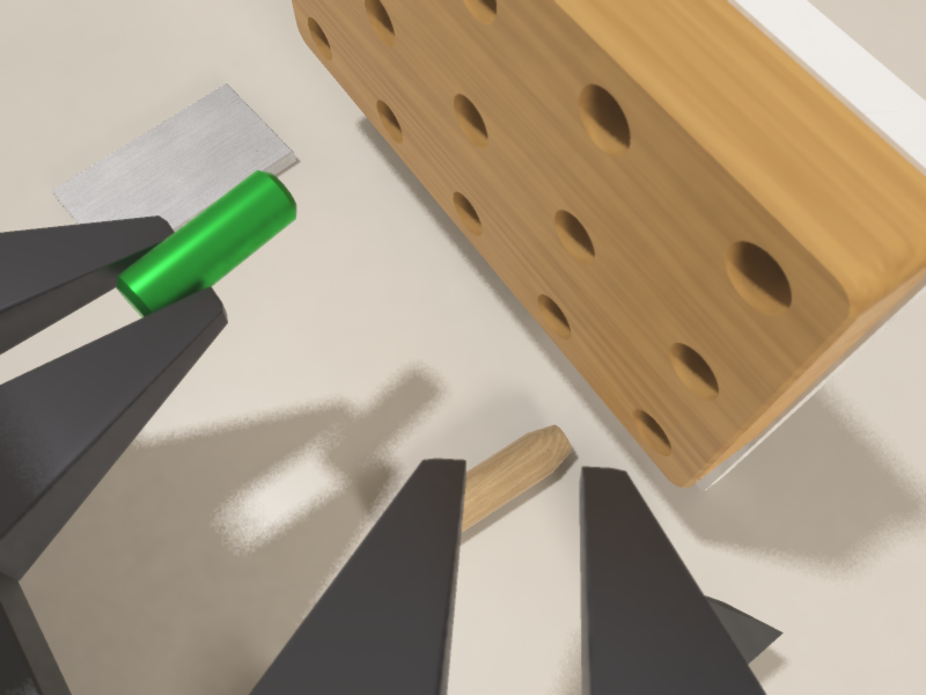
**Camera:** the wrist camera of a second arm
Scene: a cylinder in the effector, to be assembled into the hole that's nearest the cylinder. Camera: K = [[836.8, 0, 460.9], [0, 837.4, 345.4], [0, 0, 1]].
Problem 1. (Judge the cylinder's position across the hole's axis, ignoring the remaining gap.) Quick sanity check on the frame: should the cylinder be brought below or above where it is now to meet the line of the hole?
Below
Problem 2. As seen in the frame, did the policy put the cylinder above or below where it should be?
Above
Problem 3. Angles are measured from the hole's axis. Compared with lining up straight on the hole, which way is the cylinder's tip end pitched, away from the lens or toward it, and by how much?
Away from the lens, 5°
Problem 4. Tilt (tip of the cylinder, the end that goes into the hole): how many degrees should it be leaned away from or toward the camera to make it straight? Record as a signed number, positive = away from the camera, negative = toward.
-5°
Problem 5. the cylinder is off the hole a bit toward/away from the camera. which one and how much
away, 1.7 mm
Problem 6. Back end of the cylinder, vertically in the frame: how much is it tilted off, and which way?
9°, down
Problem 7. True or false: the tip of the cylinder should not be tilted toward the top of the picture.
True
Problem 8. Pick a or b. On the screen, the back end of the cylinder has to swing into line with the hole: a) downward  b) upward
b
